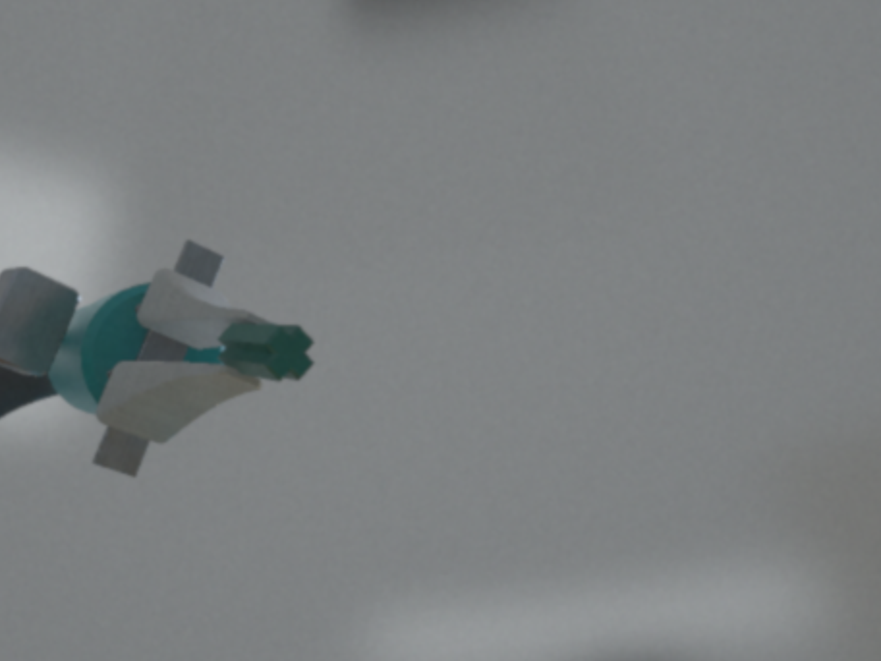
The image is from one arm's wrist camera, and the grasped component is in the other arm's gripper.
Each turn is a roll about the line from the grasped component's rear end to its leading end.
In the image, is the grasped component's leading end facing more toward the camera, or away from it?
Toward
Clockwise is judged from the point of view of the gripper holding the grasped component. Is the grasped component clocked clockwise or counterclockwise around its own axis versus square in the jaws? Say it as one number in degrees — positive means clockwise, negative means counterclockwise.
-22
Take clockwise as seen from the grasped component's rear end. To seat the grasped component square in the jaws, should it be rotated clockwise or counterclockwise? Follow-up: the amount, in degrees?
22° clockwise
